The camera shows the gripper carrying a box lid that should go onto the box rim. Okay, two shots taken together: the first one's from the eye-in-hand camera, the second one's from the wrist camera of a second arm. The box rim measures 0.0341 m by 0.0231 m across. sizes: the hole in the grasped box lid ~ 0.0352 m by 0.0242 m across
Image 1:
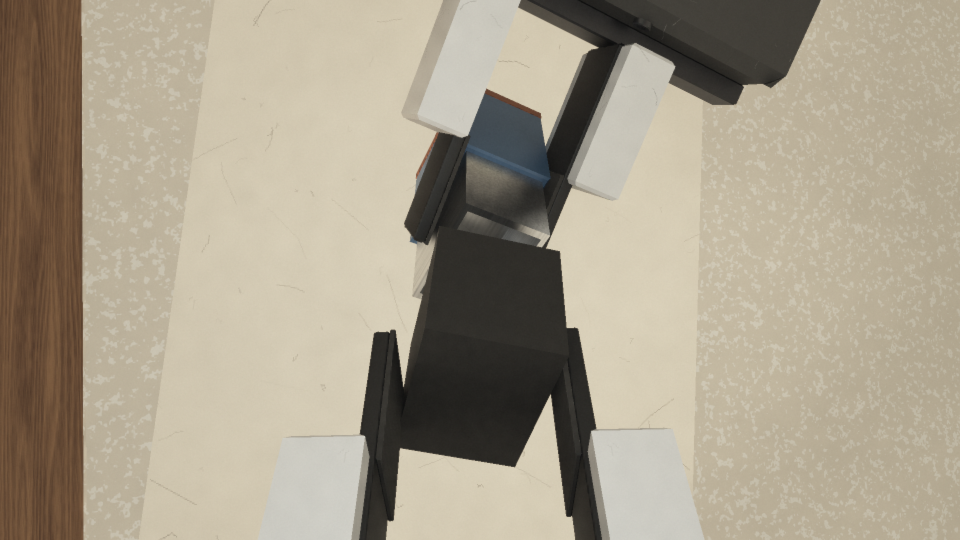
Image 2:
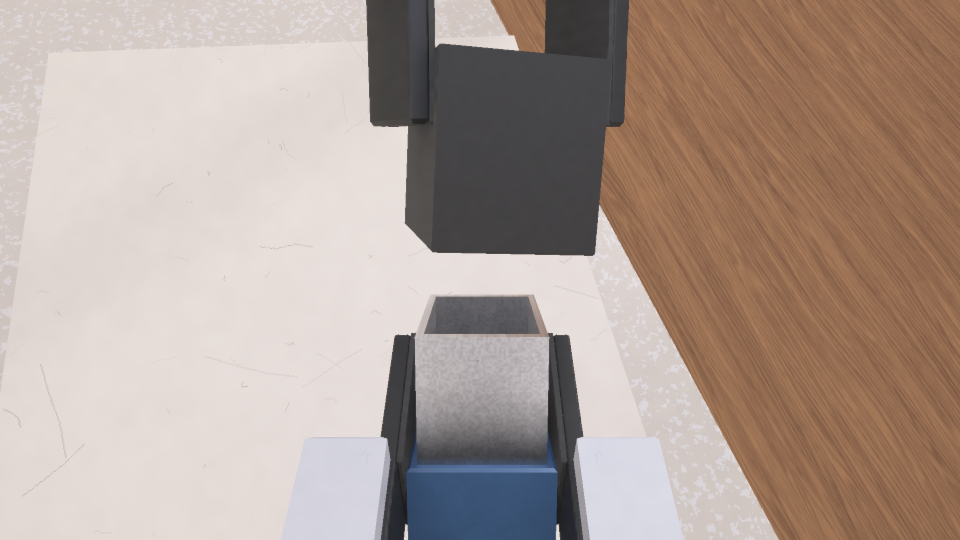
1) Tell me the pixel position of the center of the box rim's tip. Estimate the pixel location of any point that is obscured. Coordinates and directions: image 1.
(478, 267)
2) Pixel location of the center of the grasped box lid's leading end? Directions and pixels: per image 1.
(480, 299)
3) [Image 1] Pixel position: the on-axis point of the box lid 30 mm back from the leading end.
(474, 400)
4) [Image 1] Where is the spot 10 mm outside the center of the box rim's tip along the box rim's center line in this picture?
(478, 294)
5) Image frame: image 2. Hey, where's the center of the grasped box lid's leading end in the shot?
(488, 238)
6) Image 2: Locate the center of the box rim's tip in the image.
(481, 313)
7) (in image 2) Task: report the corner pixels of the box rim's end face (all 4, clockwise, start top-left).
(430, 294), (533, 294), (549, 337), (414, 337)
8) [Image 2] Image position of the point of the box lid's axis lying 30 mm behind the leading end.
(497, 73)
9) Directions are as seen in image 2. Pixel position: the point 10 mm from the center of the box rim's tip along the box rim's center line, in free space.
(481, 263)
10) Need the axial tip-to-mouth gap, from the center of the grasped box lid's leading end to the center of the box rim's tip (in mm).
15 mm
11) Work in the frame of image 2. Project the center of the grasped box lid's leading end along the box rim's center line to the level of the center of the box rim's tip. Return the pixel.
(487, 317)
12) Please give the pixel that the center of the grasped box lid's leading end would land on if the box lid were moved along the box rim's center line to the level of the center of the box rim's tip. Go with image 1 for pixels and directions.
(479, 257)
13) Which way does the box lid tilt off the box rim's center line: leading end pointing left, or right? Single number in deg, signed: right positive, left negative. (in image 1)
2.9
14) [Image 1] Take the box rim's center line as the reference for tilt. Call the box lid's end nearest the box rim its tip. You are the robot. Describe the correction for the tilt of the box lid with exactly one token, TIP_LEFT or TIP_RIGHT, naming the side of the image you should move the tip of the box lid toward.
TIP_LEFT
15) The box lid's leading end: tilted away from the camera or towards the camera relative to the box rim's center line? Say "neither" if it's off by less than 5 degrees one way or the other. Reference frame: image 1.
neither
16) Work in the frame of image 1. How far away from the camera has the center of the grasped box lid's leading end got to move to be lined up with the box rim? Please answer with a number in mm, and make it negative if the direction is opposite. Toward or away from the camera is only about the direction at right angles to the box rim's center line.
3
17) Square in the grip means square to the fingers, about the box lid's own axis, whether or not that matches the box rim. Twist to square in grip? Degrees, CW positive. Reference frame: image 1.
-13.8°
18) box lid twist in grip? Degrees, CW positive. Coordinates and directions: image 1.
+13.8°
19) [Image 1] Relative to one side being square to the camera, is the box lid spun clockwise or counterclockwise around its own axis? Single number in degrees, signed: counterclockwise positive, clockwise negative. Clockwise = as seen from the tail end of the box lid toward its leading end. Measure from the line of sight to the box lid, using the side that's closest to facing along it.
-11.0
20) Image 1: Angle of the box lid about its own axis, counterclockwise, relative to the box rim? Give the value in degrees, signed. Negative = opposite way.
12.8
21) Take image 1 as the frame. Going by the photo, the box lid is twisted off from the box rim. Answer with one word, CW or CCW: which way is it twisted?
CCW
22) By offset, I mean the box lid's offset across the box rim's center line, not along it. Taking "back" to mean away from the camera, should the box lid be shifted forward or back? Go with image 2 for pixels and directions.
back
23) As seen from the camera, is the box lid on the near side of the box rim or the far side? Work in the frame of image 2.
near
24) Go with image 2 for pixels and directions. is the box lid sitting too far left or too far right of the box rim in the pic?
too far right
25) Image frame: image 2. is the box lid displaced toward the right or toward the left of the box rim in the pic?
toward the right
